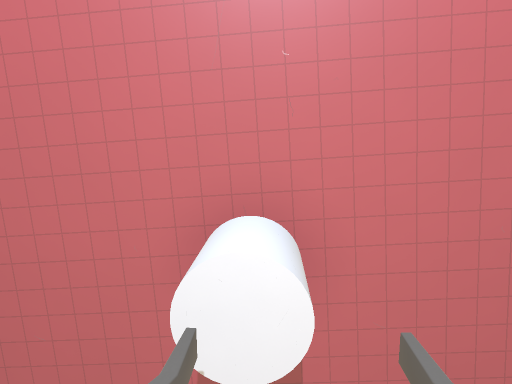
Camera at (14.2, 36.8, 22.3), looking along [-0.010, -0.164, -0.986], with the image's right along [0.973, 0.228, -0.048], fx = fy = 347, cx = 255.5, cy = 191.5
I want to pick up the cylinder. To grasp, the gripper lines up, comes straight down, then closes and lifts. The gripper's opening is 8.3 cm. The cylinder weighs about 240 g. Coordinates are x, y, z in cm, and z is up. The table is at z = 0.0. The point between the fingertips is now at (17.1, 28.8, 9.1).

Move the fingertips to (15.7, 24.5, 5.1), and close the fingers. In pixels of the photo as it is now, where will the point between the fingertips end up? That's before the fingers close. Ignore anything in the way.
(246, 365)

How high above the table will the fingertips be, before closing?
5.1 cm

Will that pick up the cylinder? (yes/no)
no
